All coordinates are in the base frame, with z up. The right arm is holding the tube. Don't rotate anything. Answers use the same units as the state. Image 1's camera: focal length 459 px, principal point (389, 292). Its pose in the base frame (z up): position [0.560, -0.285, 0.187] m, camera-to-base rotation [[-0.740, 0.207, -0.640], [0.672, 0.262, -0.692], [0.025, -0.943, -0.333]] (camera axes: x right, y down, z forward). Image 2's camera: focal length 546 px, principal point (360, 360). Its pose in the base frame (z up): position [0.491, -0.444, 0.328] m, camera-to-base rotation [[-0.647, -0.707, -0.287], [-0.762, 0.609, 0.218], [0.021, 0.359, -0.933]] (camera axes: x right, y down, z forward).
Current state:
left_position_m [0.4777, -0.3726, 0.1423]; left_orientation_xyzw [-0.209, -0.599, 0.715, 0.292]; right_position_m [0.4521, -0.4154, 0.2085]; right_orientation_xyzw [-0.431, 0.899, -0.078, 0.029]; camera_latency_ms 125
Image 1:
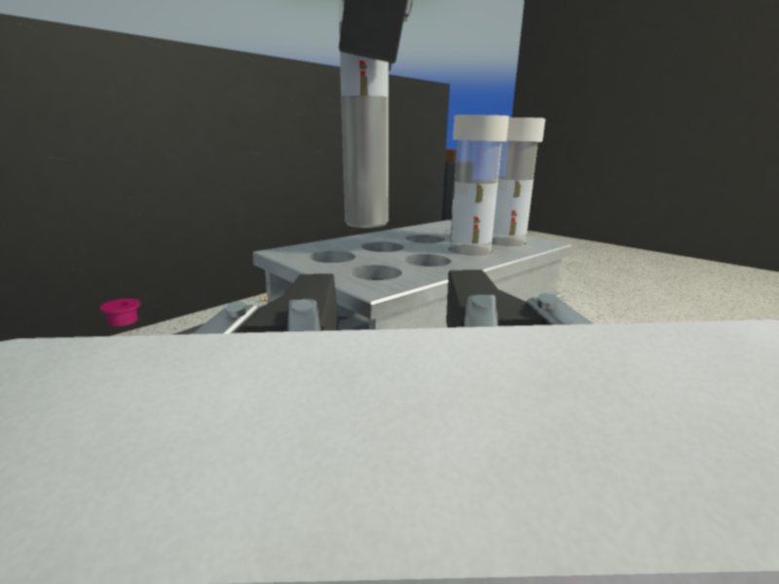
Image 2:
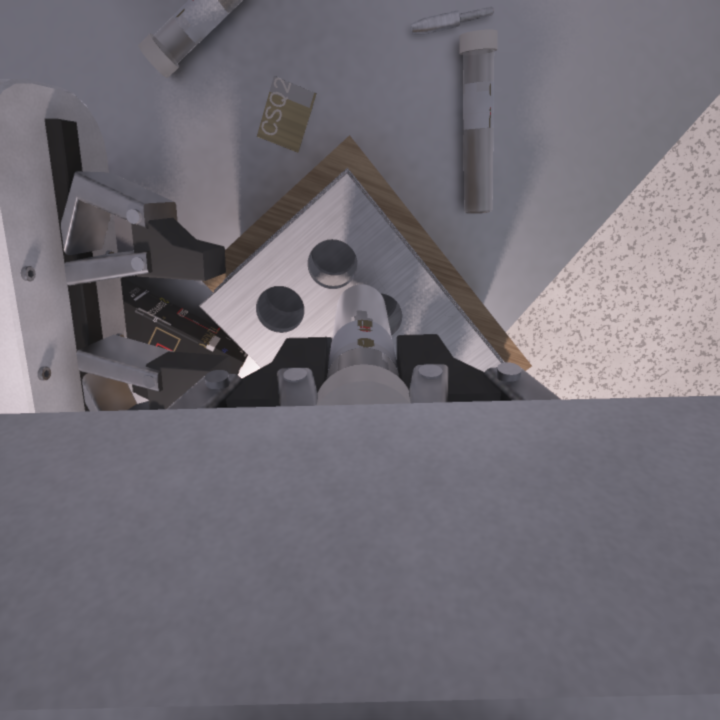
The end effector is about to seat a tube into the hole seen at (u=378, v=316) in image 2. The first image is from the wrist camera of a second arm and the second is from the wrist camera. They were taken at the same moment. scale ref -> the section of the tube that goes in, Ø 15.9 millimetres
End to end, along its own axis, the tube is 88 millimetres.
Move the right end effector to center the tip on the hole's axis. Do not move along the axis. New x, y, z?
[0.4432, -0.4161, 0.2085]
